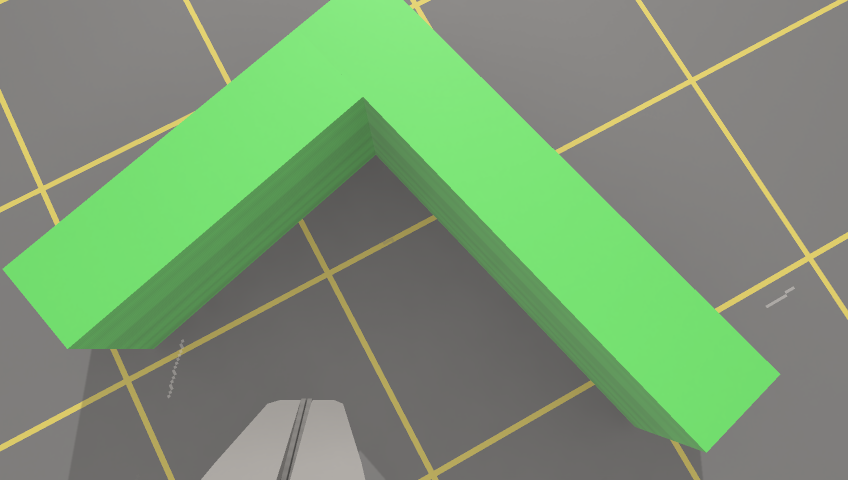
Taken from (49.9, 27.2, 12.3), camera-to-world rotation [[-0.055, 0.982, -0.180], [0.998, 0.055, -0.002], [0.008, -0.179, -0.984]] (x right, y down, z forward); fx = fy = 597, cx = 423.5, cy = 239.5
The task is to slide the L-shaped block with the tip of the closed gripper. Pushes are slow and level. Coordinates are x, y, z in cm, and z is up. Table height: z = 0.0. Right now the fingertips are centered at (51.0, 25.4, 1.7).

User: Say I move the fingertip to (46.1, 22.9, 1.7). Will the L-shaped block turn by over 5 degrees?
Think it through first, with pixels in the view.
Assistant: The push goes from (307, 408) to (199, 127).
In the view, it goes mostly up.
The center of mass is at (397, 209).
The push's line passes left of the center of mass.
Pushing up, left of the center of mass, turns it clockwise.
Answer: Yes
